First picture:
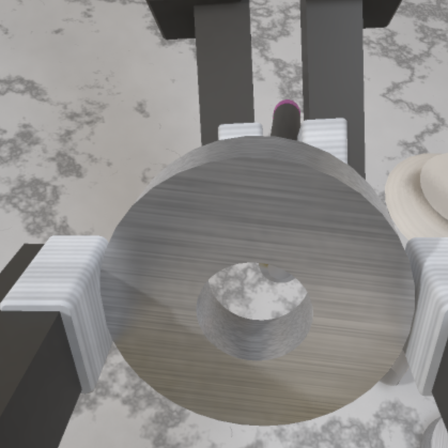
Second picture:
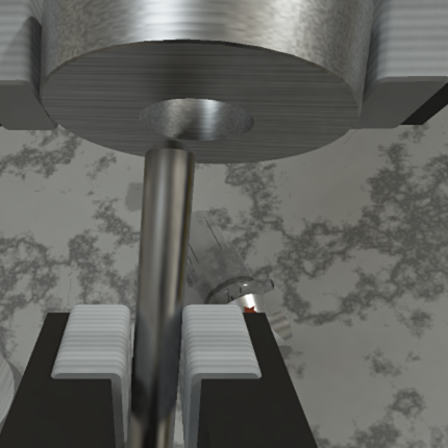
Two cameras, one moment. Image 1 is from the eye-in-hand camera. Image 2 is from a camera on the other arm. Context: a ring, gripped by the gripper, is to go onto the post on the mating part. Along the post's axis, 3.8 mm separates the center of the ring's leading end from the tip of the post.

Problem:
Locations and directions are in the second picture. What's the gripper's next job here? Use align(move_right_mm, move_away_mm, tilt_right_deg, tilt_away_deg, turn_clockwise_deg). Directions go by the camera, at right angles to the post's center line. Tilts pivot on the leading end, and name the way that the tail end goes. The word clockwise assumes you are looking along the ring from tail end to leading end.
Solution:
align(-4.1, 0.0, 0, 0, 0)
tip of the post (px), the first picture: (280, 268)
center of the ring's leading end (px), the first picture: (258, 277)
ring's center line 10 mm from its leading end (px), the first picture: (255, 305)
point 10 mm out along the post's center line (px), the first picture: (279, 294)
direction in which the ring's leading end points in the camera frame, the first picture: [0.07, -0.54, 0.84]
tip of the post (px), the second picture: (171, 144)
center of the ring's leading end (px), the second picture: (196, 122)
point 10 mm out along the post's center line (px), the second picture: (175, 81)
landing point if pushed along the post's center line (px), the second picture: (194, 146)
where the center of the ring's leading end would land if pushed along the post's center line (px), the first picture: (260, 267)
